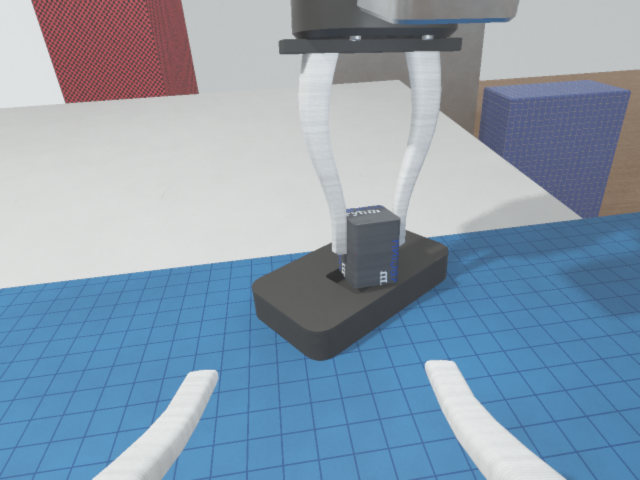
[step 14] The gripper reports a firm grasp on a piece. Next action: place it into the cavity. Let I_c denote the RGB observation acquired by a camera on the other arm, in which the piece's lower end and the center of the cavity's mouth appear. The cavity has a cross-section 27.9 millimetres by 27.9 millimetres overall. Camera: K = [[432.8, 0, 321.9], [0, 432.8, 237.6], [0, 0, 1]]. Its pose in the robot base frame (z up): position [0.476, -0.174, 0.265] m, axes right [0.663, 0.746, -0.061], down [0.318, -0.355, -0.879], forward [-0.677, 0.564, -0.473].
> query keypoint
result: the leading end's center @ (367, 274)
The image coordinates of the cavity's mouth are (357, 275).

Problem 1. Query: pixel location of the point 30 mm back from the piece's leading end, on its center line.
(368, 226)

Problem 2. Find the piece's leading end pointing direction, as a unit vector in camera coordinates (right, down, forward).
[0.02, 0.93, 0.37]

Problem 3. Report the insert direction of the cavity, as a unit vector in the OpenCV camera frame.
[0.06, 0.88, 0.47]

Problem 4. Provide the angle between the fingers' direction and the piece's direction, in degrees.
0°

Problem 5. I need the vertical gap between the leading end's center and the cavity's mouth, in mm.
3 mm

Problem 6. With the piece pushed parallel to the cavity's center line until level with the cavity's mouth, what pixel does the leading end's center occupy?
(367, 278)

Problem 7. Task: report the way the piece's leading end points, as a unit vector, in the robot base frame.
[0.06, -0.10, -0.99]

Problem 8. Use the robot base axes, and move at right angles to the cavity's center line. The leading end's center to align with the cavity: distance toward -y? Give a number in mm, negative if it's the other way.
2

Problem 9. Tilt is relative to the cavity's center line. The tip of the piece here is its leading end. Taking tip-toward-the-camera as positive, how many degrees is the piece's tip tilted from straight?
6 degrees

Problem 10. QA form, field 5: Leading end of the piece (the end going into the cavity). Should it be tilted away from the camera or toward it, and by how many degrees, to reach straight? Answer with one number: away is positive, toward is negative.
6°

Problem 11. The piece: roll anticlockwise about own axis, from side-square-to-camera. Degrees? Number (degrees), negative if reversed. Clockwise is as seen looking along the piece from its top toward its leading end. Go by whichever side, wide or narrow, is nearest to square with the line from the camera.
23

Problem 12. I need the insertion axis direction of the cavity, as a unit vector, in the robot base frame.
[0.00, 0.00, -1.00]

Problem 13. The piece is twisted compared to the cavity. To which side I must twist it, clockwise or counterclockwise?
Counterclockwise

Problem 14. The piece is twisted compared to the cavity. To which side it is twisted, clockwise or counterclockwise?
Clockwise

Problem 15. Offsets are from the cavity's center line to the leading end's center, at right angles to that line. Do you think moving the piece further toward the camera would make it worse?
Yes

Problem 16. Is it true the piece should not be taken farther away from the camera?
No

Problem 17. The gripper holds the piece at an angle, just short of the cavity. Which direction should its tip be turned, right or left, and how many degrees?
Right, 2 degrees

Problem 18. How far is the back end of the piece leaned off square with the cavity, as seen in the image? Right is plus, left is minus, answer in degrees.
2°

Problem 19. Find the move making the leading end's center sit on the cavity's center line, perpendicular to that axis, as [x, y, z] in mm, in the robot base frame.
[-6.8, -1.9, 0.0]
